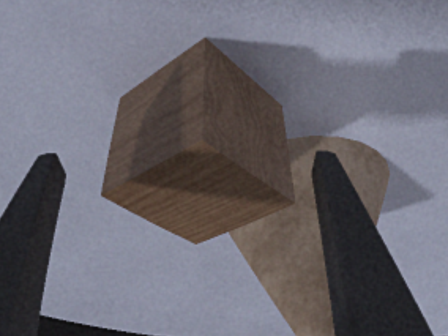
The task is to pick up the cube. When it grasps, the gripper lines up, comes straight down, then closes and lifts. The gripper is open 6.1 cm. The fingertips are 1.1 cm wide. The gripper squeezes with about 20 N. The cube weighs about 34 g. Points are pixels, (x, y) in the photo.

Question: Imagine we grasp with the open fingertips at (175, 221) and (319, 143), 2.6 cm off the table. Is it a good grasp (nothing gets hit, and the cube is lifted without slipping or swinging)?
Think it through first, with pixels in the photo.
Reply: Way in: clear.
The fingers overlap it by 1.2 cm from their tips.
Width at the pads: 3.8 cm
Once gripped, the pads press on it head-on.
Weight: about 34 g
Center of mass: (199, 147), 1.7 cm horizontally from the middle of where it's gripped
The pads can hold that.
Answer: Yes.
